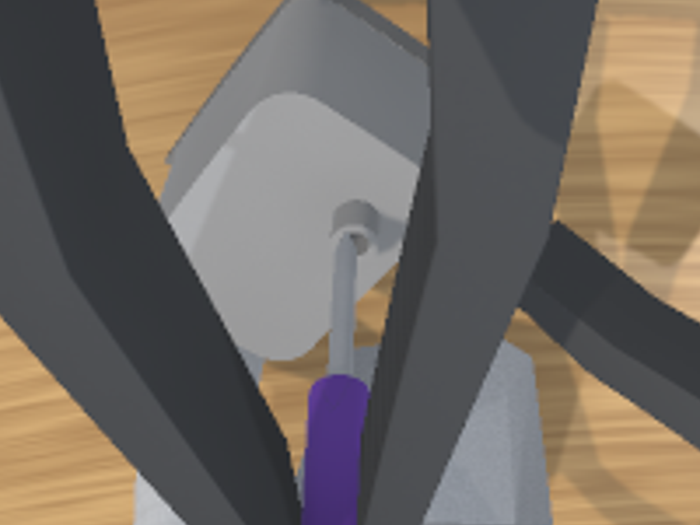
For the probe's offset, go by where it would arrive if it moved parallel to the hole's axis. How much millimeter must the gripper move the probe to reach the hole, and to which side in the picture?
2 mm to the right
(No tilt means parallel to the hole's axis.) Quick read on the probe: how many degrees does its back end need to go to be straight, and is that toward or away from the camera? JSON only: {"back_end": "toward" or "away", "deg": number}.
{"back_end": "toward", "deg": 3}
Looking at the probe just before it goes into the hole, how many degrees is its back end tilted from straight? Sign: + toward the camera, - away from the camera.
-3°
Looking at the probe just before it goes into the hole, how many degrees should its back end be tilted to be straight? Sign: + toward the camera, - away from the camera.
+3°
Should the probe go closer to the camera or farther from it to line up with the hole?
Farther
